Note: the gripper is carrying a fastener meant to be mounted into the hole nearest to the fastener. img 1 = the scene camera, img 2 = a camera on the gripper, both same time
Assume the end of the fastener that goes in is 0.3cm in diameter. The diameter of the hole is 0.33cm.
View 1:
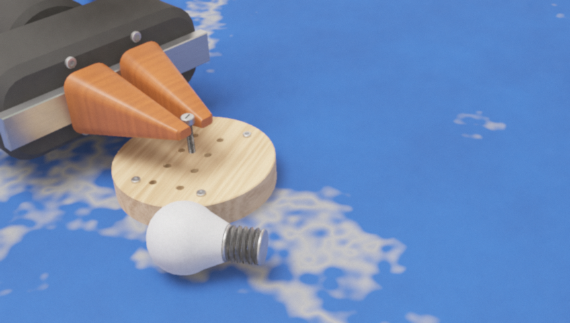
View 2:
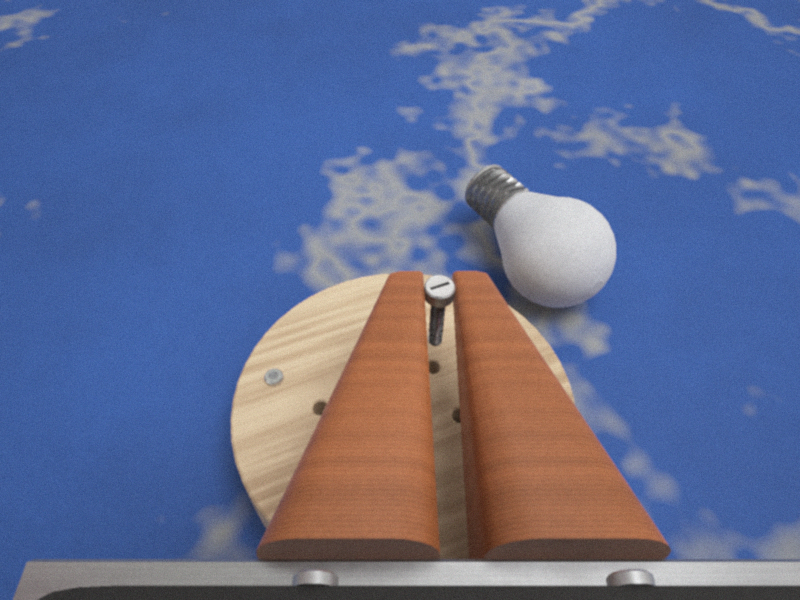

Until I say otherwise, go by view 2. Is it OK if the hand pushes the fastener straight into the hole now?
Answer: Yes. It's lined up and straight, so guide it straight in.
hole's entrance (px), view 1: (194, 170)
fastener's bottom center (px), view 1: (192, 152)
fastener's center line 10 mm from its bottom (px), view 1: (189, 131)
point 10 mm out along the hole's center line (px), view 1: (191, 150)
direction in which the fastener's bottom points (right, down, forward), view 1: [0.04, 0.83, 0.55]
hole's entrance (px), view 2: (432, 366)
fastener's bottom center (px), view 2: (435, 340)
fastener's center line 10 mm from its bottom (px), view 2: (437, 310)
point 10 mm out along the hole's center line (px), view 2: (435, 339)
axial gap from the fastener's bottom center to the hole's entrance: 9.3 mm
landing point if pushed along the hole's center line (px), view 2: (432, 366)
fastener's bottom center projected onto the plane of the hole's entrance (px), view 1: (194, 170)
